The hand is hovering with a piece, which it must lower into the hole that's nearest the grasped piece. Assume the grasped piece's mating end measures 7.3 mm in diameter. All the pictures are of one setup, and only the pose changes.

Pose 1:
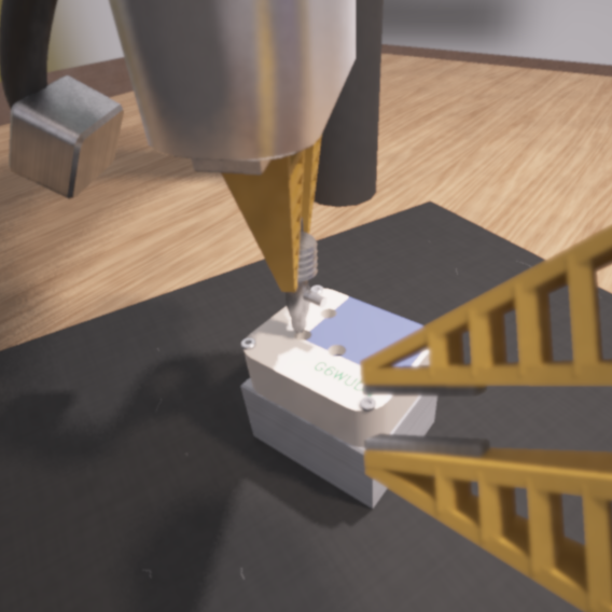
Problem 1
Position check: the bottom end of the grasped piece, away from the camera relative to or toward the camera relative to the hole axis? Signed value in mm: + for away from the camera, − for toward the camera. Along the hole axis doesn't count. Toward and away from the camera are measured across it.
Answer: 1.5
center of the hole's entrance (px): (303, 335)
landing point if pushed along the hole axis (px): (299, 333)

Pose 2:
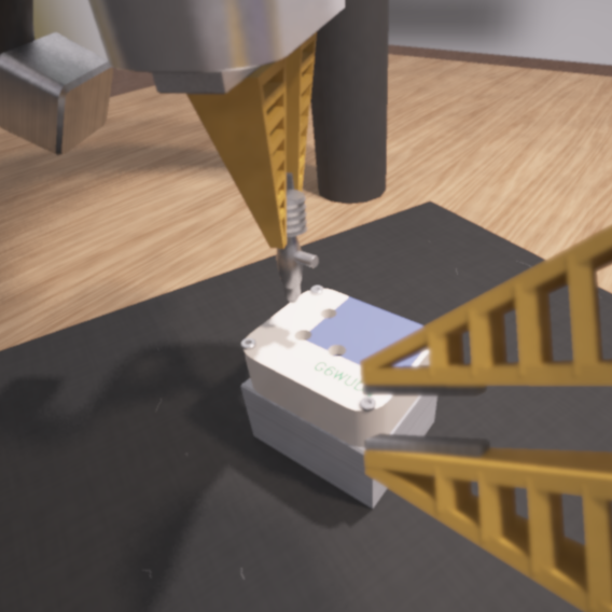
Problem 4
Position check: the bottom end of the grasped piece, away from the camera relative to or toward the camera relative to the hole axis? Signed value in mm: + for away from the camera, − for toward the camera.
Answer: 4.0
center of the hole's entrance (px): (303, 335)
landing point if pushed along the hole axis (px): (297, 330)

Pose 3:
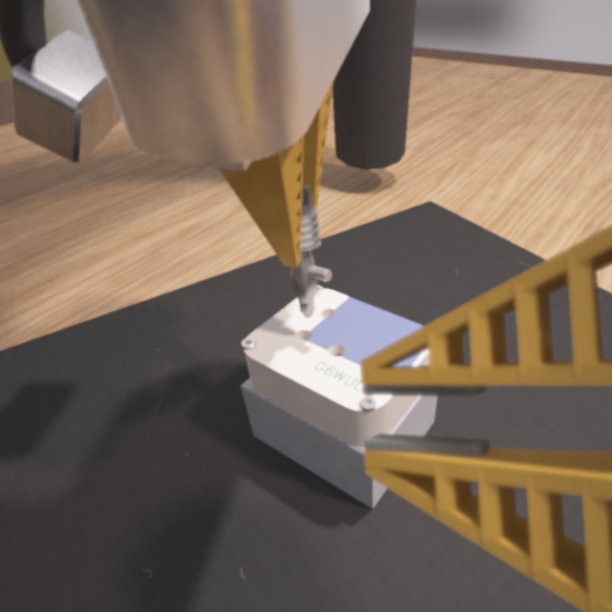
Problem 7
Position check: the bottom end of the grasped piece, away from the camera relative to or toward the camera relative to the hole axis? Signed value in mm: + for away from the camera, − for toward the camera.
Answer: -2.1
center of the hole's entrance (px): (303, 335)
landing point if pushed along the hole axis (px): (310, 337)
